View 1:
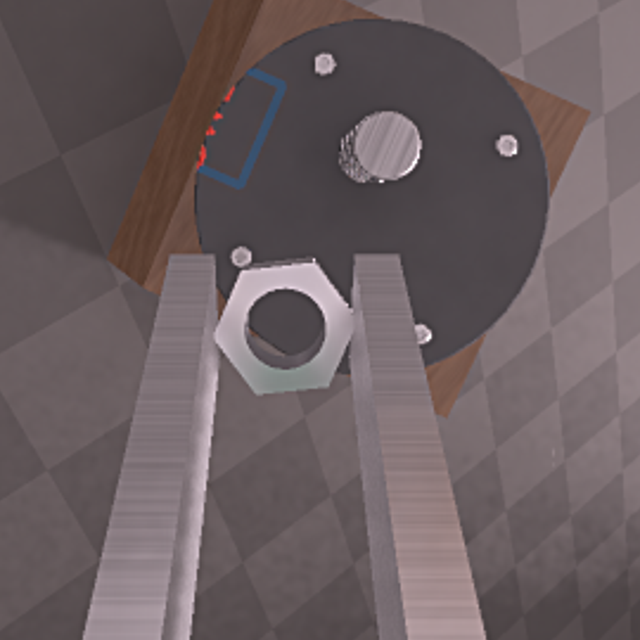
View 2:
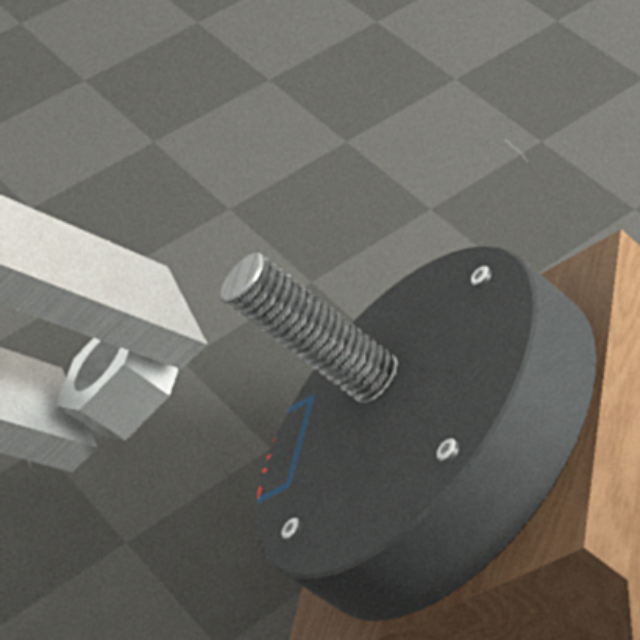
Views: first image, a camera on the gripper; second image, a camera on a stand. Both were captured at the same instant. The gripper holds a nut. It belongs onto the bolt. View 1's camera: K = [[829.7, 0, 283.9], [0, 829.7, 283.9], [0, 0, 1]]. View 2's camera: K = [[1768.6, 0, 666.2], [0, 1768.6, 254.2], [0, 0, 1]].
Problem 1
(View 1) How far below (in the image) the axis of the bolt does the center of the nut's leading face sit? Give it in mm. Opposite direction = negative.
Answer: 28.5
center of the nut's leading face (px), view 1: [285, 318]
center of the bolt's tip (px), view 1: [387, 145]
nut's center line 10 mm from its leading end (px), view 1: [285, 328]
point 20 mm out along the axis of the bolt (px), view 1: [403, 138]
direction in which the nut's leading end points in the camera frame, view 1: [0.00, -0.11, 0.99]
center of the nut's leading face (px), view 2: [144, 392]
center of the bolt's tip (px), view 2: [240, 276]
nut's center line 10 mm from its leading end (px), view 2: [99, 361]
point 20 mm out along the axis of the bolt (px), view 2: [158, 215]
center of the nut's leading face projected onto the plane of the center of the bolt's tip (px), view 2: [181, 417]
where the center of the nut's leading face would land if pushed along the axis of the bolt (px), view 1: [285, 311]

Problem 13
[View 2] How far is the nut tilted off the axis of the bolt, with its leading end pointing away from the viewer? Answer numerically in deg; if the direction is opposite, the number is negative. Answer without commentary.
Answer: 0
